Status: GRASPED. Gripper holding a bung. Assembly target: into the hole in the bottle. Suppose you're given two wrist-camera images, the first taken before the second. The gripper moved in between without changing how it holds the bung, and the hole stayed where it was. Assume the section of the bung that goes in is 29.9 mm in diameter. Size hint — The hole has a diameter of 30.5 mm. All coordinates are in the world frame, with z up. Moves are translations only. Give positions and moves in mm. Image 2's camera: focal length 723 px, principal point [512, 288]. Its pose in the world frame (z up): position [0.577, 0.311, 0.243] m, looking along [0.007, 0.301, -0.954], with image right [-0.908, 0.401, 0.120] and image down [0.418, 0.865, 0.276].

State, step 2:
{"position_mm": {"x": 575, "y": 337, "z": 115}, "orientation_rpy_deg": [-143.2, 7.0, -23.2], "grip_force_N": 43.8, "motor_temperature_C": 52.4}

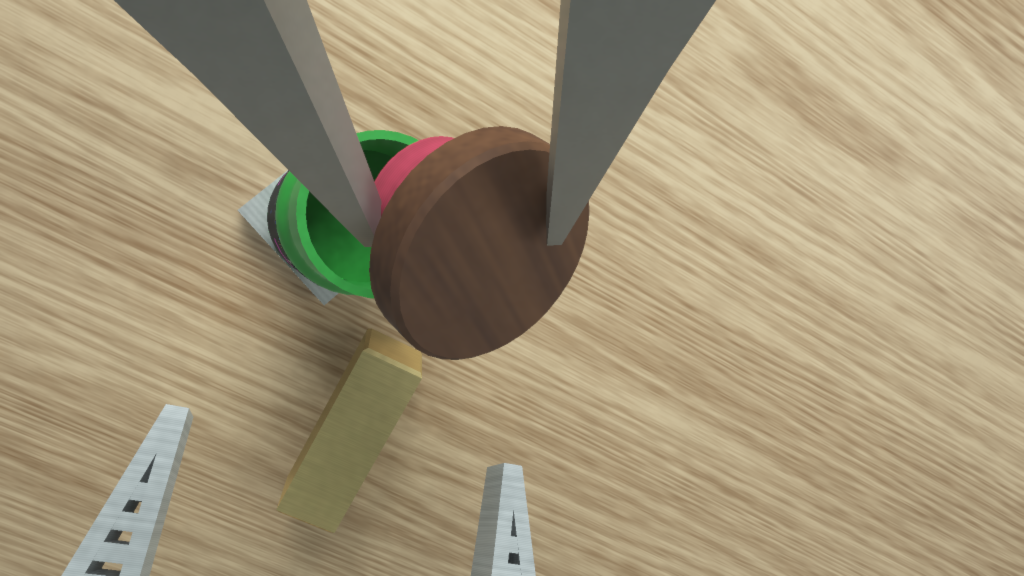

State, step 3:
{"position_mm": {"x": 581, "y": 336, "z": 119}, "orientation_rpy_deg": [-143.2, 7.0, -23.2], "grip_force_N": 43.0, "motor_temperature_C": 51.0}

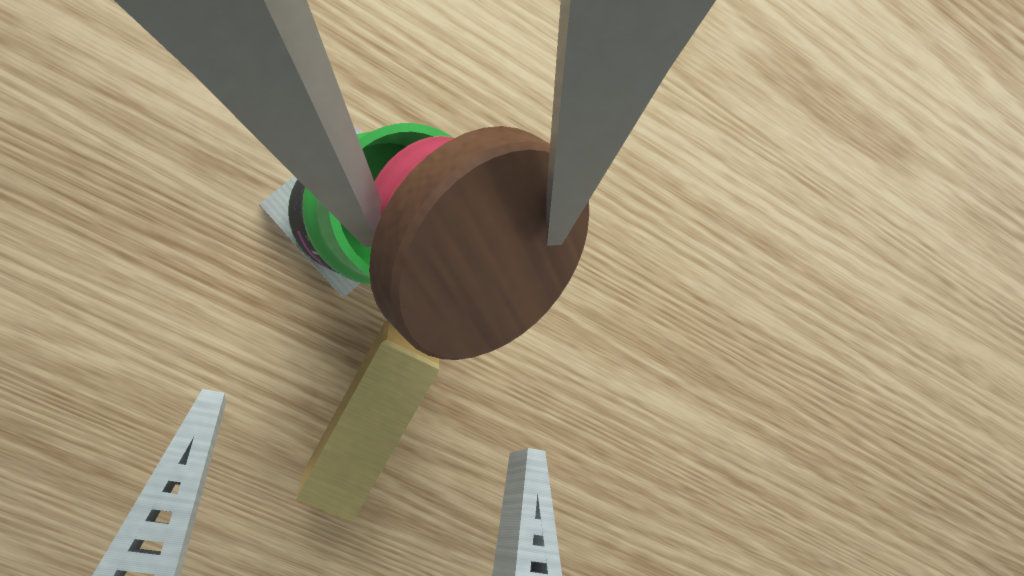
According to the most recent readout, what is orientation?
[-143.2, 7.0, -23.2]
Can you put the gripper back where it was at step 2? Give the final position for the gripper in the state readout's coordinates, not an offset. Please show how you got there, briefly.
Now at {"x": 581, "y": 336, "z": 119}
Move by {"x": -6, "y": 1, "z": -4}
x: 581 - 6 = 575
y: 336 + 1 = 337
z: 119 - 4 = 115
=> {"x": 575, "y": 337, "z": 115}
